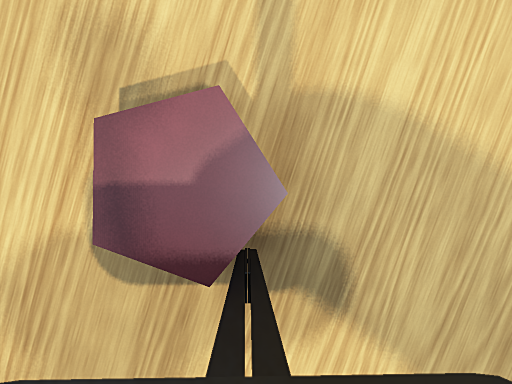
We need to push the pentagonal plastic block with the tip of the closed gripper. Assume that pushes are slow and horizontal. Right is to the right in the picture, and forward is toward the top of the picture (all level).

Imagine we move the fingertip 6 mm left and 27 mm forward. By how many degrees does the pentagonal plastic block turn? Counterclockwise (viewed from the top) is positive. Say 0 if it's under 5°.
18
